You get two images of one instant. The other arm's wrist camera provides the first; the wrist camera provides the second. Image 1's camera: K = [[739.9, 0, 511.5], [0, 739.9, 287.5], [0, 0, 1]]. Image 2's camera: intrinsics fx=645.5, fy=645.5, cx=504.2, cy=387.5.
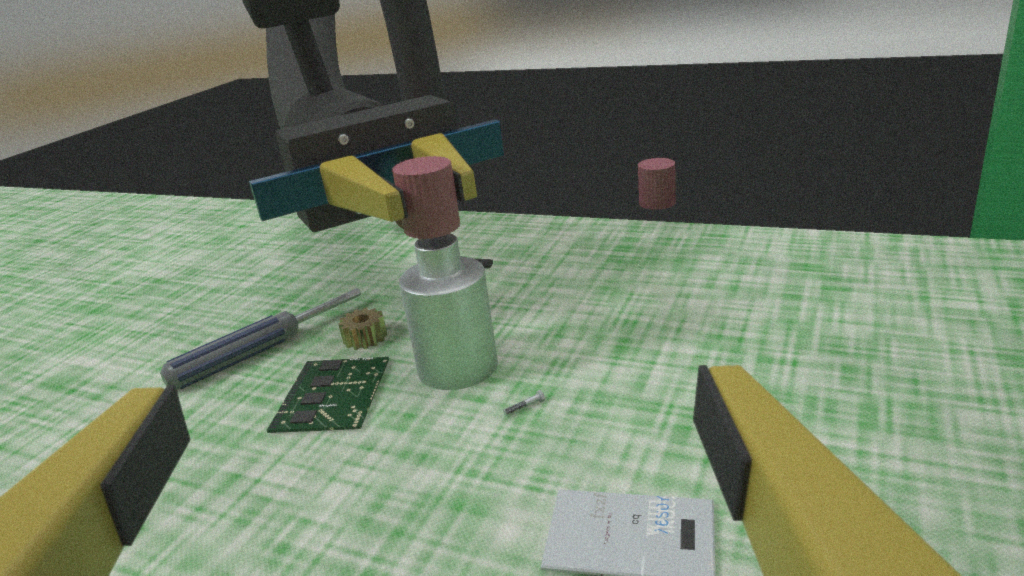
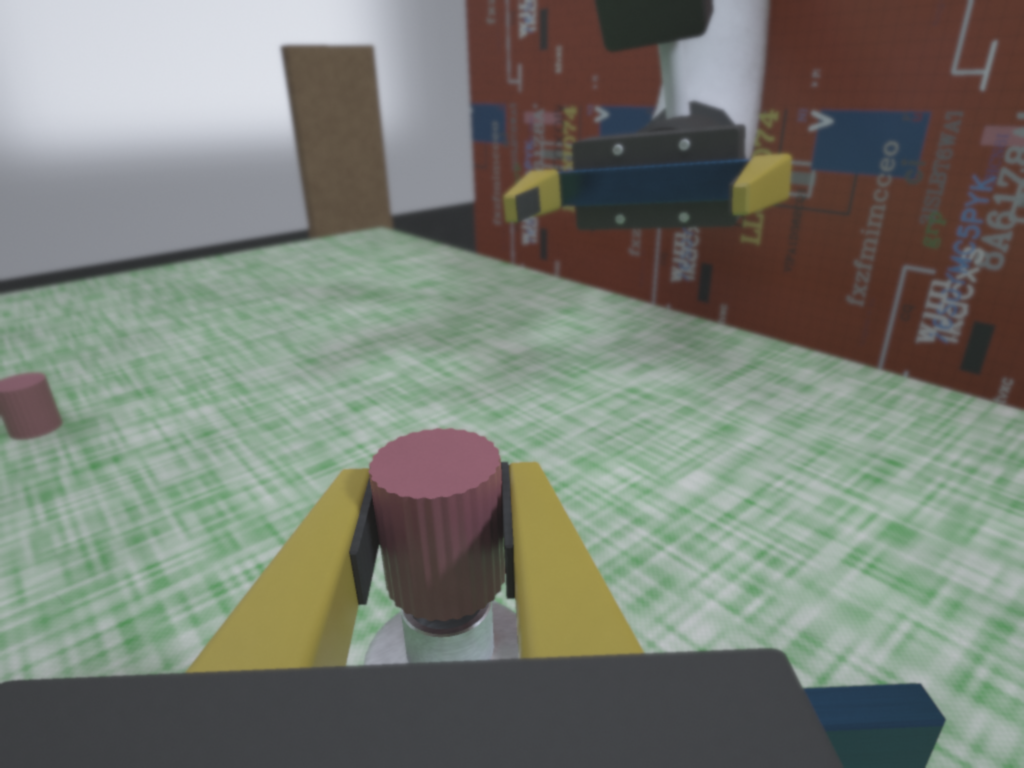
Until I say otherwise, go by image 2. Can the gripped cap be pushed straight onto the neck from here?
Yes. It's lined up and straight, so guide it straight on.

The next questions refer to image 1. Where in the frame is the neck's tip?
(435, 241)

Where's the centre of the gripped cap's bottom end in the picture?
(432, 227)

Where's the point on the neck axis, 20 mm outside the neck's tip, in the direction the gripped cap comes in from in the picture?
(428, 199)

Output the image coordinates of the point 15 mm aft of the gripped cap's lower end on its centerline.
(426, 195)

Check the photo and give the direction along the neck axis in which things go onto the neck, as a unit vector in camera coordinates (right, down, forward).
[0.11, 0.88, 0.45]

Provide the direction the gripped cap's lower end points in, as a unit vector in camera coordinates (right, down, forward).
[0.11, 0.89, 0.45]

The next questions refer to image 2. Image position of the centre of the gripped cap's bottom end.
(446, 575)

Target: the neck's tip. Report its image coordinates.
(446, 600)

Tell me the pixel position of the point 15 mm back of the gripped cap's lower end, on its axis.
(440, 518)

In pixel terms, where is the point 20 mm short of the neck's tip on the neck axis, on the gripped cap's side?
(439, 525)

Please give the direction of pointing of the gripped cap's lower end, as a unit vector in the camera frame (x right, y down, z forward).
[0.04, 0.90, 0.44]

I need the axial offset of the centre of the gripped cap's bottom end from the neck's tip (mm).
6.8

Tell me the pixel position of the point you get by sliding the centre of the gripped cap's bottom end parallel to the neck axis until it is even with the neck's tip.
(448, 600)

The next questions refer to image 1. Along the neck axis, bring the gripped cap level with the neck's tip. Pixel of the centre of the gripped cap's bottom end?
(434, 241)

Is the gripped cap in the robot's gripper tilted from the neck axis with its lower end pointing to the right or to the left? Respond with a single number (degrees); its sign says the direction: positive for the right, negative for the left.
-0.5

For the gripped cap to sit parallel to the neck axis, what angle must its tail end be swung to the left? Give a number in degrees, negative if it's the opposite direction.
0.5
